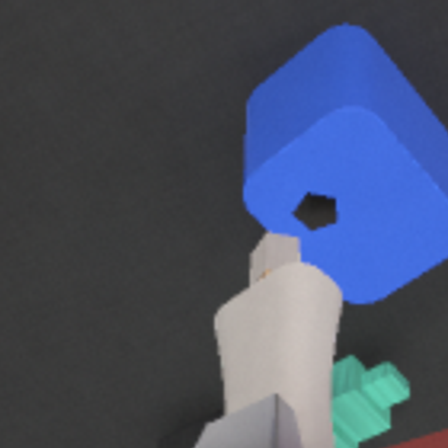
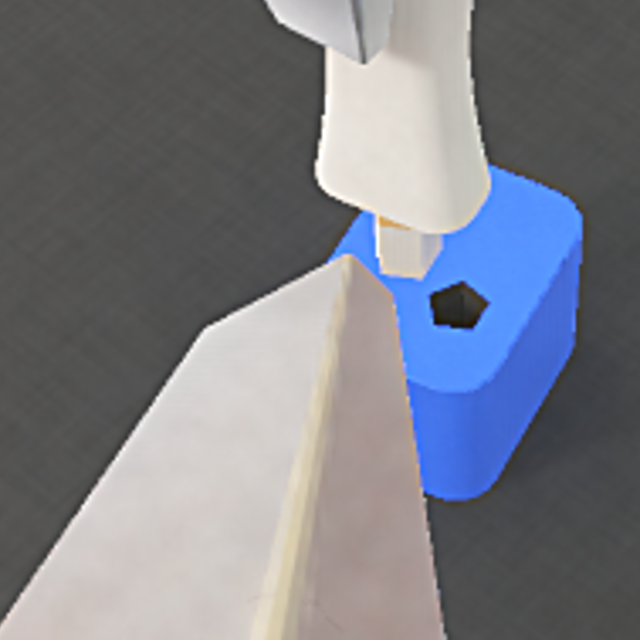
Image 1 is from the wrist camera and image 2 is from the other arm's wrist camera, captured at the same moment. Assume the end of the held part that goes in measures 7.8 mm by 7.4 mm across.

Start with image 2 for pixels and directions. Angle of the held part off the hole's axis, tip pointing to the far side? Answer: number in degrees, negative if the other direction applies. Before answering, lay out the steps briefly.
Tip at [406, 255]
30 mm back along its center line: [398, 63]
If it were straight, that would be at [397, 65]
The difference has a component of 1.5 px to the far side
At about 7.3 px/mm, that's 1.5 / 7.3 = 0.2 mm
Its rear end leans asin(0.2 / 30) = 0° that way
So: 0

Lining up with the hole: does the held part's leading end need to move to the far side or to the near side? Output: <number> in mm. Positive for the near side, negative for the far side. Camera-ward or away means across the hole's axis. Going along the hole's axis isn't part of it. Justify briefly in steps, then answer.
Image 2: tip at [406, 255], hole at [457, 306]
Image 1: tip at [277, 251], hole at [316, 211]
Let g be the gap along the axis, d the offset away from image 2's camera, and s the offset to the right in image 2
s ≈ -6.0 mm
In image 2 it looks 5.9 mm out along the axis: 0.61 g + 0.79 d + 0.02 s = 5.9
In image 1 it looks -6.0 mm across the axis (right is positive): 0.92 d - 0.4 s = -6.0
Solving: g = 21.7 mm, d = -9.1 mm
So: -9.1

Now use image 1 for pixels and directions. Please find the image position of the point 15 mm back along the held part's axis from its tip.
[277, 320]

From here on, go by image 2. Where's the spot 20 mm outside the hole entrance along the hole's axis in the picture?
[456, 201]

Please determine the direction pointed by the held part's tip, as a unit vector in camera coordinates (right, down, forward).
[-0.03, 0.47, 0.88]

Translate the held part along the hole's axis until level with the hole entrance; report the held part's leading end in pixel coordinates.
[412, 365]

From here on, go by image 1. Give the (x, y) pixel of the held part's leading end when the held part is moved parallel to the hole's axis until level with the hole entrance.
[278, 166]
